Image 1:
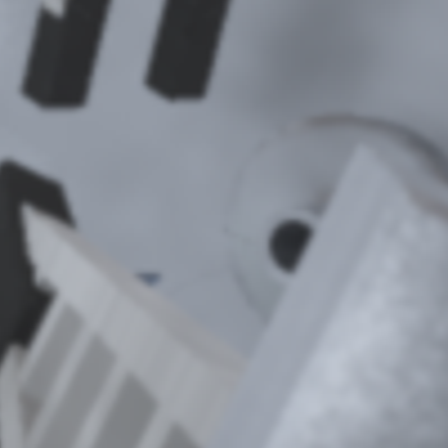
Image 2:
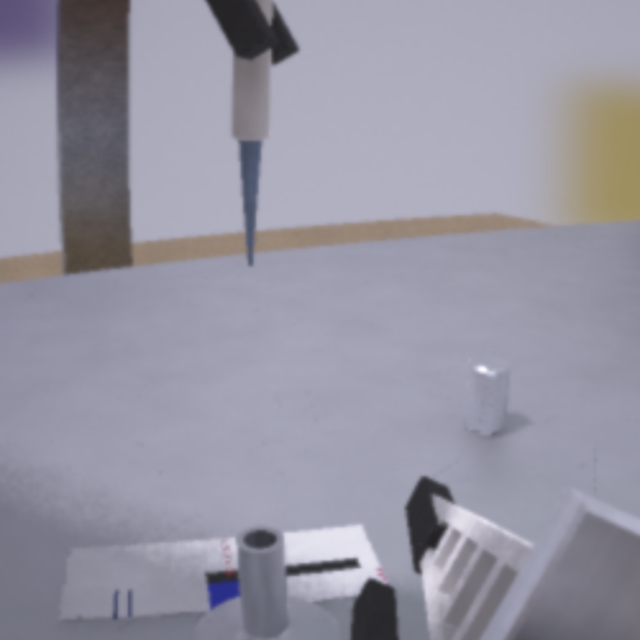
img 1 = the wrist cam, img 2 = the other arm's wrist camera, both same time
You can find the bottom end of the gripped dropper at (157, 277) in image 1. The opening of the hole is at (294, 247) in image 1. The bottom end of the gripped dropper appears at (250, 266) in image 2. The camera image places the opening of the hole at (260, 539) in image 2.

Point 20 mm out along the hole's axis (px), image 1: (263, 254)
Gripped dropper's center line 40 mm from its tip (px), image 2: (251, 88)
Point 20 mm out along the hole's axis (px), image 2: (256, 472)
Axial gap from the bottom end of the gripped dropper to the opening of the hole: 72.4 mm
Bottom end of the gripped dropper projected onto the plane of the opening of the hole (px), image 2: (259, 539)
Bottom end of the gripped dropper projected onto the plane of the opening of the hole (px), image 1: (295, 247)
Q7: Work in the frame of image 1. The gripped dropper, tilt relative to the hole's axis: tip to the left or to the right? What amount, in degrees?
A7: Unclear from this view: probably between 21° left and 15° right. I'd look again from closer, or from another side.
